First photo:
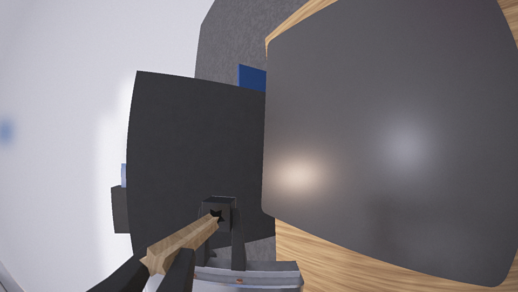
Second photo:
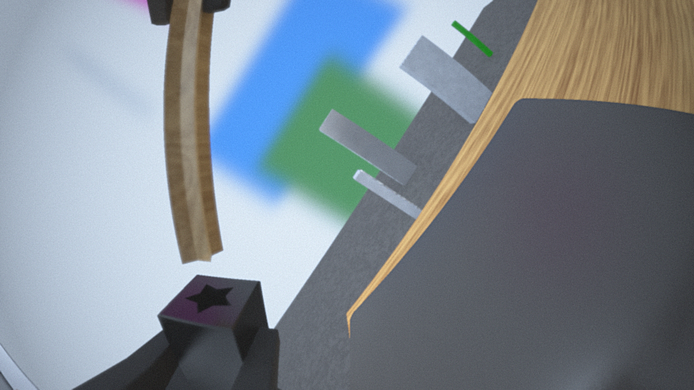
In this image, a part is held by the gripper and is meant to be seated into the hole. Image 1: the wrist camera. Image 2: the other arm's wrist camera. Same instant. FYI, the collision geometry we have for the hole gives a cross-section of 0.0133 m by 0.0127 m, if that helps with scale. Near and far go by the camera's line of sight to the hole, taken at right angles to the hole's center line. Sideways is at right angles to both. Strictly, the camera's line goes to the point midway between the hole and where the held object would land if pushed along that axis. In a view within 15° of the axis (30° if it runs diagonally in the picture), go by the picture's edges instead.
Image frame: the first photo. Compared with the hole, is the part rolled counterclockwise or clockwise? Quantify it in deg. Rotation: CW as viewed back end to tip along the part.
17.0 deg clockwise
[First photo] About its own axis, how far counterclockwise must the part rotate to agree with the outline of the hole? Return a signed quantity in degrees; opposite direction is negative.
17.0
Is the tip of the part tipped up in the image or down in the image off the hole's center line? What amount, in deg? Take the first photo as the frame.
2.3 deg down
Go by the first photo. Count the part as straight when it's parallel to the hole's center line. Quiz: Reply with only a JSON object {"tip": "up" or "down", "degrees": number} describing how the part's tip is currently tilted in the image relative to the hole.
{"tip": "down", "degrees": 2.3}
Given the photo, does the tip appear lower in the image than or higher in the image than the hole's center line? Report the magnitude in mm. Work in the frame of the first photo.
0 mm
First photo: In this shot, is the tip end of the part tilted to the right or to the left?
It's tilted to the right.
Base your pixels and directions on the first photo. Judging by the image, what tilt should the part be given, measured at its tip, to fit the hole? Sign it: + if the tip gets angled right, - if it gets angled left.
-2.3°
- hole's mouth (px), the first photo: (215, 217)
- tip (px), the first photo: (212, 221)
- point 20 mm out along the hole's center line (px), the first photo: (208, 225)
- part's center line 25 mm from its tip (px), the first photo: (198, 231)
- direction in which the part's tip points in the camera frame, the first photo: [0.04, 0.16, 0.99]
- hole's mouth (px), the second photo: (210, 297)
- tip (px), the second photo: (200, 255)
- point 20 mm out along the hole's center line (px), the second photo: (194, 217)
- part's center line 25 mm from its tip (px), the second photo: (185, 140)
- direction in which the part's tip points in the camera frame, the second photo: [0.04, 0.98, 0.18]
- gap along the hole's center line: 11 mm
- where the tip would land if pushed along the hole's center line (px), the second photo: (210, 297)
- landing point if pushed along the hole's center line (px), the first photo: (215, 217)
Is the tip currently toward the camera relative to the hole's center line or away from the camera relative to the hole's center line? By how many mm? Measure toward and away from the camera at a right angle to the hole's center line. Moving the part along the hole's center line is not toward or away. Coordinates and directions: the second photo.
0 mm
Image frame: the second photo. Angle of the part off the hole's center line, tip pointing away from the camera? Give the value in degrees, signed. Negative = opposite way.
-3.2
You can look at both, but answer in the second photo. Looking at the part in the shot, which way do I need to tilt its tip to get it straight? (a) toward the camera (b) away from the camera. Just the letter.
b
